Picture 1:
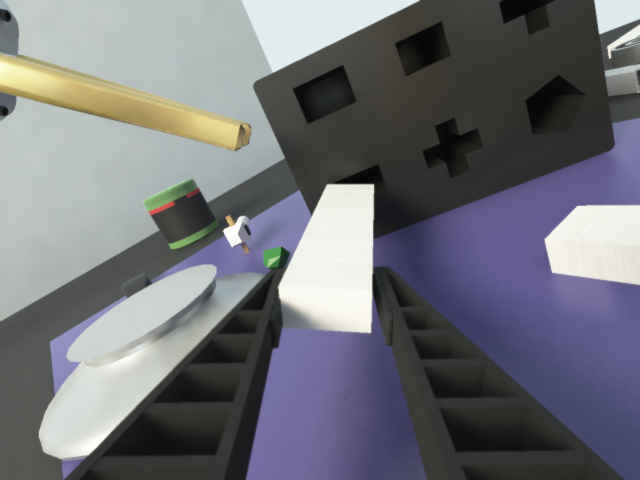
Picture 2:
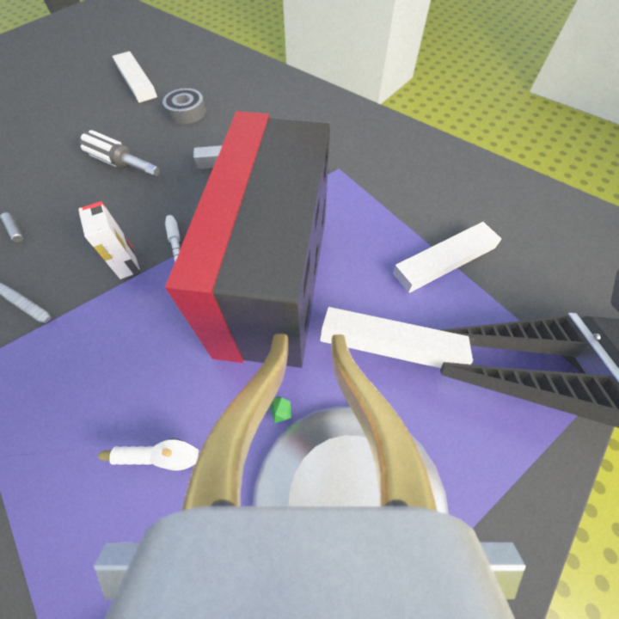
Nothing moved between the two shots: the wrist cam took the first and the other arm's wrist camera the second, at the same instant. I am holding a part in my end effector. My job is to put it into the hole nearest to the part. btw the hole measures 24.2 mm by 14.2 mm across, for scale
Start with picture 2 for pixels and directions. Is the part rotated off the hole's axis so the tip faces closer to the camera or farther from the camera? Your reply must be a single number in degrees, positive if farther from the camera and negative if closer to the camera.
+3
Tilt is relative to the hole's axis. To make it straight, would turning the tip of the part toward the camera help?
Yes
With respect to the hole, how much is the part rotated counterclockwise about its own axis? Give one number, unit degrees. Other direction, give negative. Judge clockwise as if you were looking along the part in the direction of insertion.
-21
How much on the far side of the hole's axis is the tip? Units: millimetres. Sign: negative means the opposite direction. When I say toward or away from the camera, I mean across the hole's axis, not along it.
-3.0
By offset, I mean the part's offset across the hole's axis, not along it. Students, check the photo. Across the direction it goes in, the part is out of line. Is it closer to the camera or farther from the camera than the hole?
Closer
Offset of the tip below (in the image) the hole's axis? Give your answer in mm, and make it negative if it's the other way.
+5.3
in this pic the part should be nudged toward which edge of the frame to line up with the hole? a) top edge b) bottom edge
a
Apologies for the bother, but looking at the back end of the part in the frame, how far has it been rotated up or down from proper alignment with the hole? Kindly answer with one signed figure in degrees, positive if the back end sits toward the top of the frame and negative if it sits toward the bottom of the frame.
-5°
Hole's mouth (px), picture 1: (360, 186)
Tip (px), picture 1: (350, 196)
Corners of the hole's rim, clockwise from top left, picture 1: (333, 182), (378, 163), (388, 189), (343, 207)
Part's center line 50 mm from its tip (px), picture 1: (341, 237)
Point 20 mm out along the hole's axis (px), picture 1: (363, 196)
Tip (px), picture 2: (324, 323)
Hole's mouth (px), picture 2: (307, 313)
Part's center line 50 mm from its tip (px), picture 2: (398, 339)
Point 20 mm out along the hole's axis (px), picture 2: (336, 317)
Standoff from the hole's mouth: 12.7 mm
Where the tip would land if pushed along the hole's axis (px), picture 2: (306, 321)
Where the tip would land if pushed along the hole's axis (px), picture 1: (349, 190)
